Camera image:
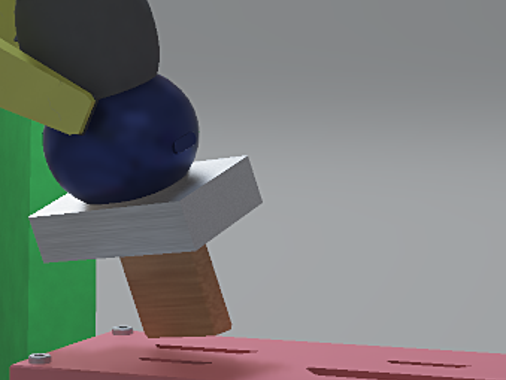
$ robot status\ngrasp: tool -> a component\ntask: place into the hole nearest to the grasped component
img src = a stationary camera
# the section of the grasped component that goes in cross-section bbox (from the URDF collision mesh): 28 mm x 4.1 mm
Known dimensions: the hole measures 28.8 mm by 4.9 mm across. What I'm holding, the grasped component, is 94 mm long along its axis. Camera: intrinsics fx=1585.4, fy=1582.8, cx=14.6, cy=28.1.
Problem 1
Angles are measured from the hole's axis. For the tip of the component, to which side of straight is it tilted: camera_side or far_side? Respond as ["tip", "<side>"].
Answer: ["tip", "far_side"]
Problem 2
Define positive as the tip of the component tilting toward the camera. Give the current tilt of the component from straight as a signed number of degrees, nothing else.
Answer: -10
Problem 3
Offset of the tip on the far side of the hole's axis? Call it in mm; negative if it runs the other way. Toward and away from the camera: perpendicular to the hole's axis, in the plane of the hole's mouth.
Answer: -4
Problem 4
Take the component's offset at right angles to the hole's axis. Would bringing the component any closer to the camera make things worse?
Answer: Yes
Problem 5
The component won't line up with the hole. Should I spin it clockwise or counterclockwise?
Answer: Spin it 11° counterclockwise.
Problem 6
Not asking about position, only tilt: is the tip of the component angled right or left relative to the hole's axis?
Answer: Right
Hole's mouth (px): (202,349)
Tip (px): (184,333)
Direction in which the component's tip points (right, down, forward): [0.31, 0.94, 0.11]
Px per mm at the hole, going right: 4.0
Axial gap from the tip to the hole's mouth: 5 mm
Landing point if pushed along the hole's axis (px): (185,352)
